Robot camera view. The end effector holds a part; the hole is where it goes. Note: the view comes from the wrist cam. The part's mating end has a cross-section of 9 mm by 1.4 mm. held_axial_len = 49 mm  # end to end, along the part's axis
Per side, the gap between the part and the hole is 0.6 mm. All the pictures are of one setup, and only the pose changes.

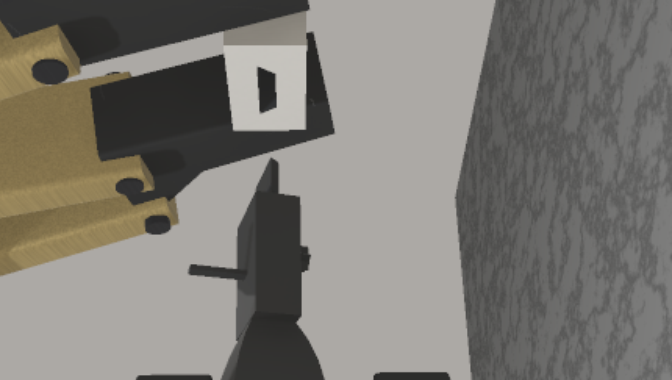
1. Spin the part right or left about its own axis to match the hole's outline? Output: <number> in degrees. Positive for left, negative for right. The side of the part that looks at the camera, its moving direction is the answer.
16
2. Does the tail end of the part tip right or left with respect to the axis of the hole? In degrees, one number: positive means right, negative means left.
0
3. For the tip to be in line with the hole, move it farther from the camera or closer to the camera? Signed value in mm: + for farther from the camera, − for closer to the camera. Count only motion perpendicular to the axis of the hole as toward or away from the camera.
-4
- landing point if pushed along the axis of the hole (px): (267, 109)

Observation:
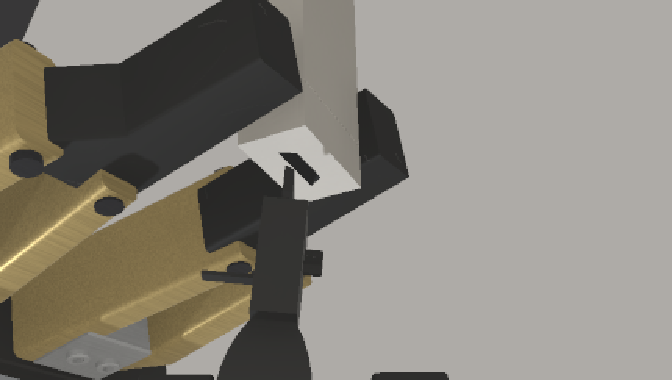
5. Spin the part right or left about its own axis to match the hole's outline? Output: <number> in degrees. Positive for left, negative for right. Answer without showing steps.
27
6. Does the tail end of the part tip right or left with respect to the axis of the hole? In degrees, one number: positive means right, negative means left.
-6
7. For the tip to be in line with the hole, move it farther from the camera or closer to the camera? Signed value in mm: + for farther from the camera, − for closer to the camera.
4
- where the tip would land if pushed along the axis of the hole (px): (290, 154)

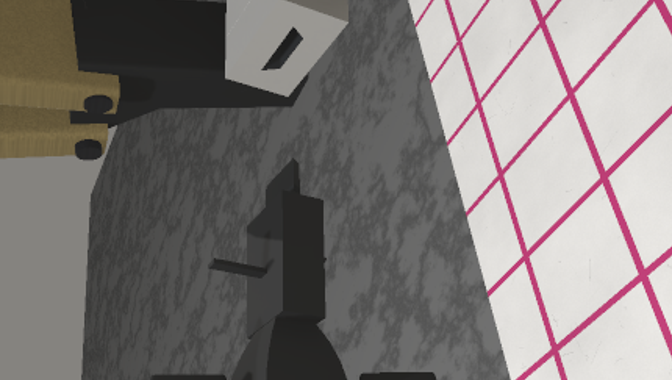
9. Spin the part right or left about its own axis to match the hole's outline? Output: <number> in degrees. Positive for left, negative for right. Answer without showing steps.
0
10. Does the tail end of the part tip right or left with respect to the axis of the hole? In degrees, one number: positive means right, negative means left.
0
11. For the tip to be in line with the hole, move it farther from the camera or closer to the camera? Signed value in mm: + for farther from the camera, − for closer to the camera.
0
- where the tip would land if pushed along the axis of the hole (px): (282, 53)

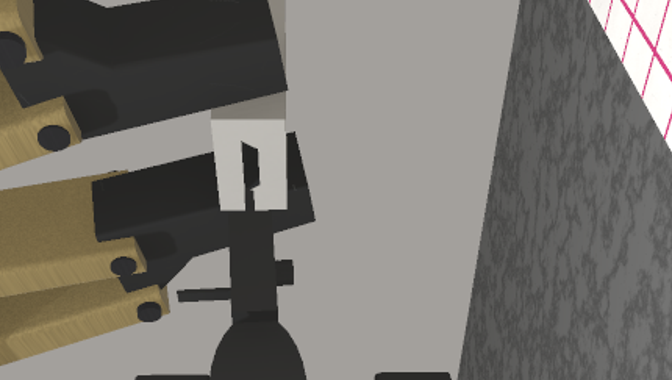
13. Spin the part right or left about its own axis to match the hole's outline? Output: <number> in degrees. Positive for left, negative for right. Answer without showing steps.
0
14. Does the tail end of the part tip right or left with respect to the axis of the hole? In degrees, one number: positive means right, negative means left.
3
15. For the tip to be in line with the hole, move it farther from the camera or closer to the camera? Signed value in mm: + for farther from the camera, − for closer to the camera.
0
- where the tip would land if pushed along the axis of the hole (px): (251, 169)

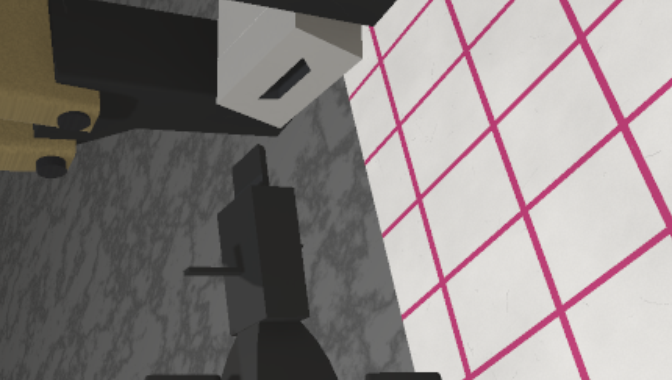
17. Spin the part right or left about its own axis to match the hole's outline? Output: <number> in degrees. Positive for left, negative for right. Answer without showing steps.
-8
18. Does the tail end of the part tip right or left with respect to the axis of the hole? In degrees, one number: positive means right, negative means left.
6
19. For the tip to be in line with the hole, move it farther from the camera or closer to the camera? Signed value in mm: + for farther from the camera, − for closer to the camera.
-2
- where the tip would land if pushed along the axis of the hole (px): (249, 88)

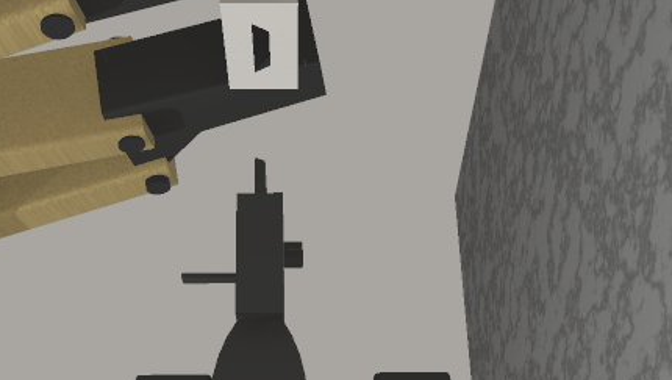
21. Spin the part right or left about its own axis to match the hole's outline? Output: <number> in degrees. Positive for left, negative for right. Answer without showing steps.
0
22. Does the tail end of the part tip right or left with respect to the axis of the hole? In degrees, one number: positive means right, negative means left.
0
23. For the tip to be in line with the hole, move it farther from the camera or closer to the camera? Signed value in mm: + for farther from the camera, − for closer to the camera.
0
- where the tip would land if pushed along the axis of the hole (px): (261, 49)
